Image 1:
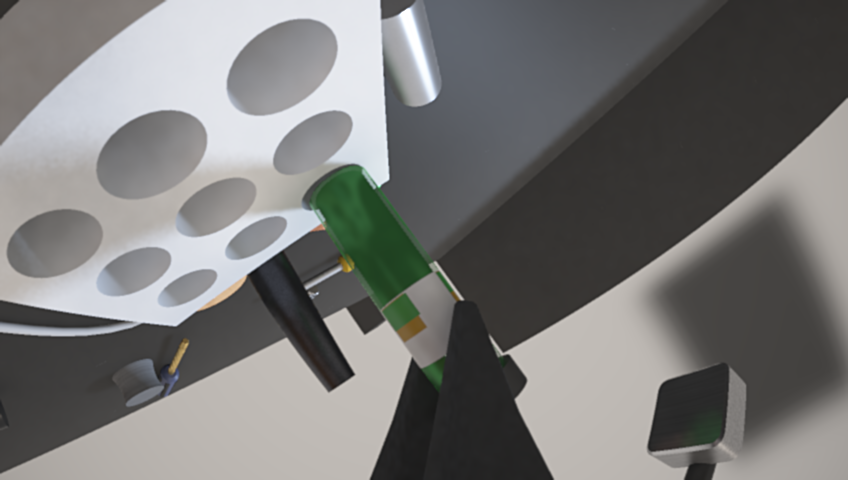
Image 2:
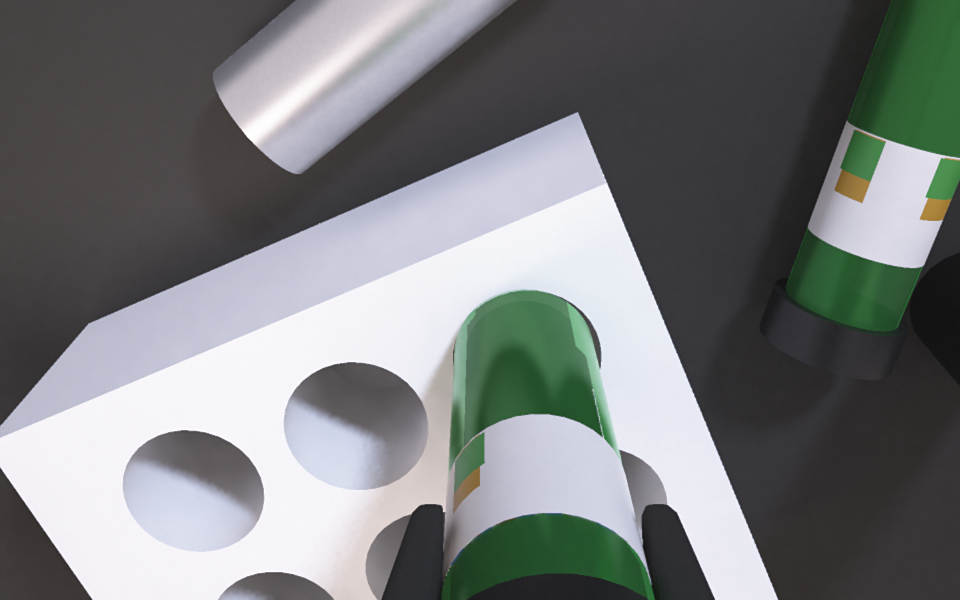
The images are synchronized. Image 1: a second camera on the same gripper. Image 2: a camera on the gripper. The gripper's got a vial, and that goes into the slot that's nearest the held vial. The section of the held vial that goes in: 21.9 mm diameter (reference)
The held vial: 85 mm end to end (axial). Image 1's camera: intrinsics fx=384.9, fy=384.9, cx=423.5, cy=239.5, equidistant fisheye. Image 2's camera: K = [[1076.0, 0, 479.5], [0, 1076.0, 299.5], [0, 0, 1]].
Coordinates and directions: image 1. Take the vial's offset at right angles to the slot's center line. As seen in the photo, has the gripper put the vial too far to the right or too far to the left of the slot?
It has put it too far to the right.
